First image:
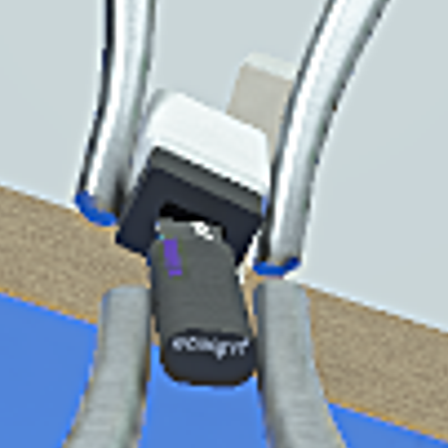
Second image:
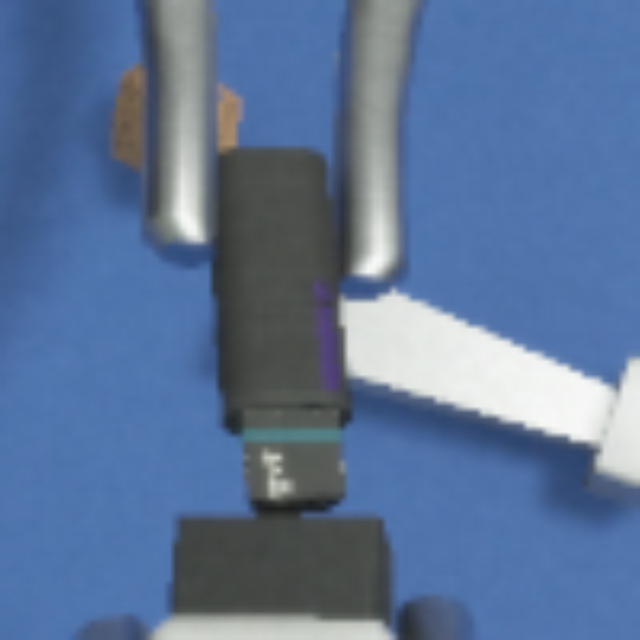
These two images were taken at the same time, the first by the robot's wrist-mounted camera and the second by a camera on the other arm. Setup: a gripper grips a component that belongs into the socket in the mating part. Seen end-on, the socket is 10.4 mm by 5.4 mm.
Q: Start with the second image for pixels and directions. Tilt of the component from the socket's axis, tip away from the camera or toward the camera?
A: toward
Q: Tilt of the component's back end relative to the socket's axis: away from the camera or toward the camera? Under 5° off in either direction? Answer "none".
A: none
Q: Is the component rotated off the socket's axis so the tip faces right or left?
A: right
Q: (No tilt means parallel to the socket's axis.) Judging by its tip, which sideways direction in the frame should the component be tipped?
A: Left
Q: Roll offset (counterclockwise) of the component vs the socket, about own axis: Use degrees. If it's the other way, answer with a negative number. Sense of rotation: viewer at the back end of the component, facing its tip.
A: 16
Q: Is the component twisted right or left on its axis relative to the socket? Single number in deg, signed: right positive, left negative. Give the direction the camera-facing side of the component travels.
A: 16
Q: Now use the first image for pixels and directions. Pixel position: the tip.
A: x=185, y=235
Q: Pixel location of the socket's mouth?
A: x=188, y=230
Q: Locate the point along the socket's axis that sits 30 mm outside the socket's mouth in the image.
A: x=182, y=315
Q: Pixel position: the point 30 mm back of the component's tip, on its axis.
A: x=205, y=337
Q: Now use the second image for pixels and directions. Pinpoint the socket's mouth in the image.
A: x=287, y=539
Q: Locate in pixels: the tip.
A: x=294, y=505
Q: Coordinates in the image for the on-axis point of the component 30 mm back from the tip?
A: x=269, y=213
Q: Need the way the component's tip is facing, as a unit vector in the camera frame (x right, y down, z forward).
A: [0.09, 0.87, -0.49]
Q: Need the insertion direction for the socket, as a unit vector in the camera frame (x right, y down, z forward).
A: [-0.04, 0.88, -0.47]
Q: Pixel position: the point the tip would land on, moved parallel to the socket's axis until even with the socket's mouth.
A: x=292, y=538
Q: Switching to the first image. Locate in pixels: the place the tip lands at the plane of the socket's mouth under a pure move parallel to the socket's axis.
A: x=186, y=227
